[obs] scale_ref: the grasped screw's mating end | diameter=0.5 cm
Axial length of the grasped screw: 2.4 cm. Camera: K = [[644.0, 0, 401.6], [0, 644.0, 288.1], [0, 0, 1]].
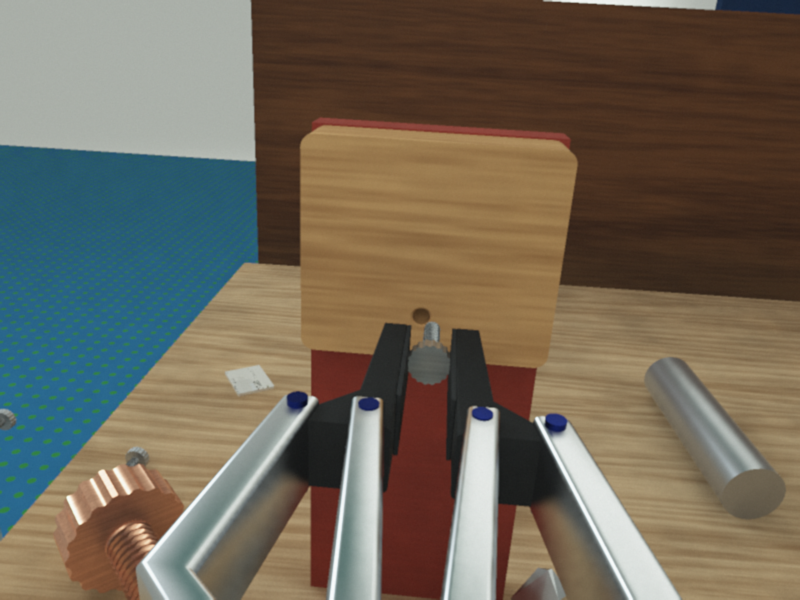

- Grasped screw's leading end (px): [432, 328]
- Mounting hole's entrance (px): [421, 317]
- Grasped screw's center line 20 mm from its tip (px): [429, 359]
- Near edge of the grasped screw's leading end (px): [432, 321]
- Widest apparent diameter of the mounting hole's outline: 18 px
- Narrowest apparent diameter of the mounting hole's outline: 16 px
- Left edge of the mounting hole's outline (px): [412, 316]
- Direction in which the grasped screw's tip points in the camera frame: [0.08, -0.36, 0.93]
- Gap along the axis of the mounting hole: 9 mm
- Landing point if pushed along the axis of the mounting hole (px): [433, 316]
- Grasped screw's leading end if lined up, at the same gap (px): [419, 329]
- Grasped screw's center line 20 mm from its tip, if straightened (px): [429, 358]

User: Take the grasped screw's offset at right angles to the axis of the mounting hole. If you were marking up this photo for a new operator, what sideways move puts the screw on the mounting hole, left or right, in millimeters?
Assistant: Left, 4 mm

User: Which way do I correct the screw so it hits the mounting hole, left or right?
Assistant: left

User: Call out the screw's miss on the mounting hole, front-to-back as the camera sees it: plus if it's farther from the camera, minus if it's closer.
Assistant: -1 mm
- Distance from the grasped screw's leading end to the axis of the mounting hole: 4 mm
